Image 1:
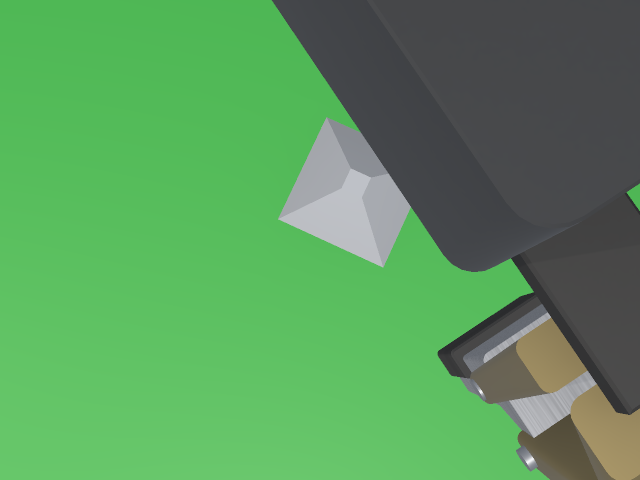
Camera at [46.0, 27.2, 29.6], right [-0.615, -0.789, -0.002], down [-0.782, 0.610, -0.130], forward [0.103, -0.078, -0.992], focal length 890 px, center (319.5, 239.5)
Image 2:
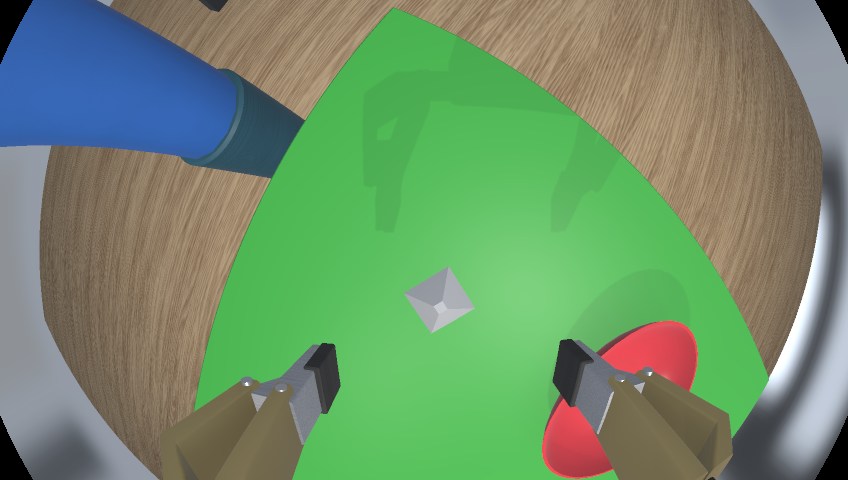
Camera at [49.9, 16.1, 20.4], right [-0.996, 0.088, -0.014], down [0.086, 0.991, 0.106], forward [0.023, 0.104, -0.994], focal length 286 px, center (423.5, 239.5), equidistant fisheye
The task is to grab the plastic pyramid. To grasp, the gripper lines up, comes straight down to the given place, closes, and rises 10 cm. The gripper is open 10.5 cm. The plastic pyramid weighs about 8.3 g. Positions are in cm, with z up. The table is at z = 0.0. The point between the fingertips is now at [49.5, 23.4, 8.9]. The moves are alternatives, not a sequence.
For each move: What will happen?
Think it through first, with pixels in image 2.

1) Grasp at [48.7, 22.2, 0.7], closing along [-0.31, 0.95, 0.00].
Open fingertips: [424, 226] and [476, 352]
Their height above the table: 0.7 cm
Way in: clear.
The fingers overlap it by 0.8 cm from their tips.
They meet a corner or a slope.
That's too steep for friction to hold.
Answer: It slips out of the fingers as they lift.

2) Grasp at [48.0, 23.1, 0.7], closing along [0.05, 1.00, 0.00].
Open fingertips: [462, 232] and [463, 366]
Their height above the table: 0.7 cm
Way in: clear.
The fingers overlap it by 0.6 cm from their tips.
They meet a corner or a slope.
That's too steep for friction to hold.
Answer: It slips out of the fingers as they lift.
